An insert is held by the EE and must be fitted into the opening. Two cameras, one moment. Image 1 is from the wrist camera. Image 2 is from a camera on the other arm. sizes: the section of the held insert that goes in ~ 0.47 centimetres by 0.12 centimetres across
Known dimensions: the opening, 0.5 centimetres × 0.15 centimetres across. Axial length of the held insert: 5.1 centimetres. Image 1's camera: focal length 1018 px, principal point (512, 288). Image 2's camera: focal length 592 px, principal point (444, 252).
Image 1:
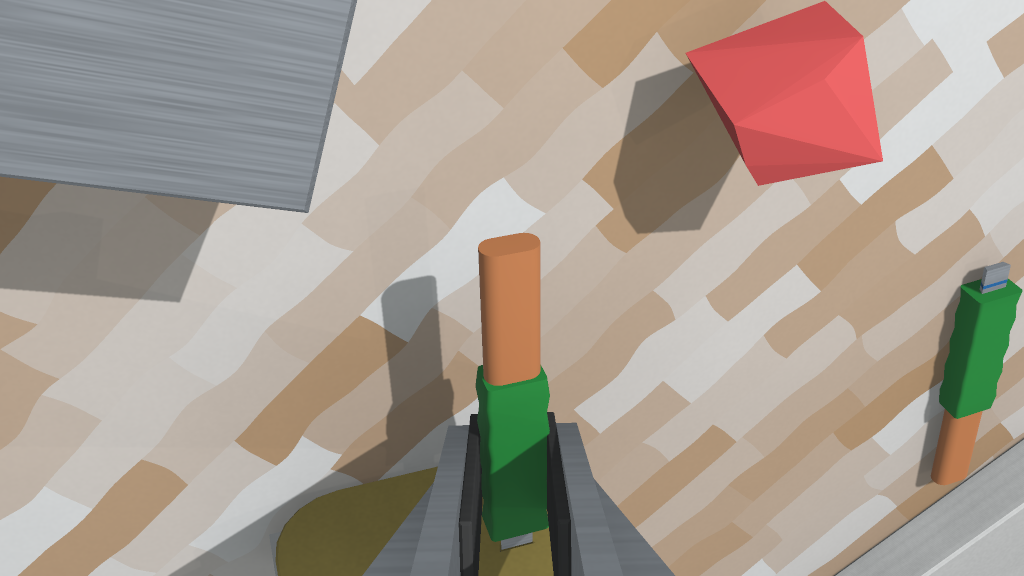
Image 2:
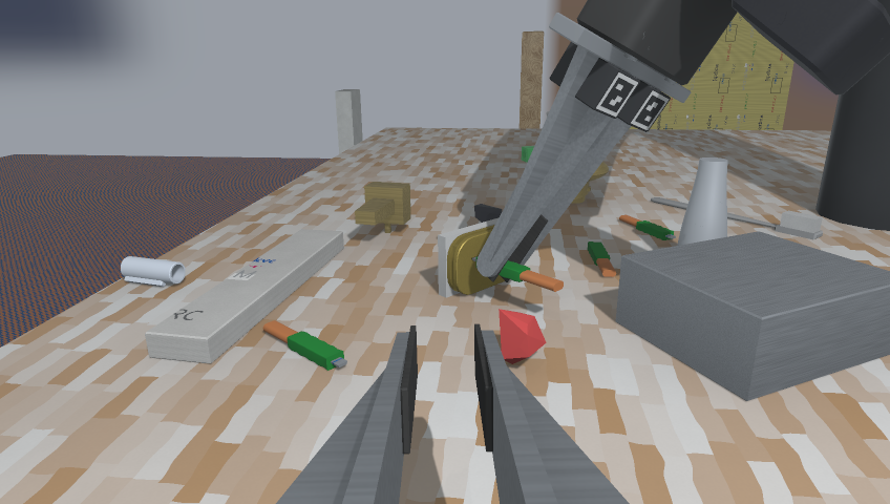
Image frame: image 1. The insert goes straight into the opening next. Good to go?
Yes. It's lined up and straight, so slide it straight in.
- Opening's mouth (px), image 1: (515, 542)
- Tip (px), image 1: (515, 542)
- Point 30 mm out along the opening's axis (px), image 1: (511, 383)
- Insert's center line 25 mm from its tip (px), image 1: (512, 412)
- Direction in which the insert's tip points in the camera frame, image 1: [0.02, 0.82, 0.58]
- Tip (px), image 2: (475, 258)
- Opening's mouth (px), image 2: (474, 258)
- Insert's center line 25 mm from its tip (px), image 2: (513, 271)
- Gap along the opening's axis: 0.2 mm
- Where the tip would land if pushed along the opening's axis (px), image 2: (474, 258)
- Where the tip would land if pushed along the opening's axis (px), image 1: (515, 543)
